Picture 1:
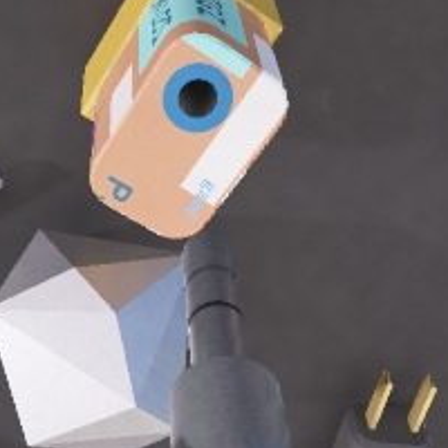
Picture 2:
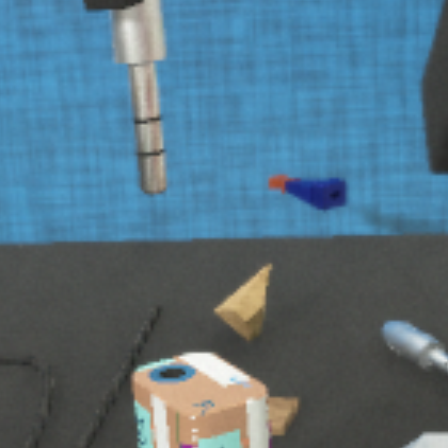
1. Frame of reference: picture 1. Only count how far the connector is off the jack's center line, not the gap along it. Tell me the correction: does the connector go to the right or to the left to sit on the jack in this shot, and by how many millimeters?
To the right, 1.3 millimeters
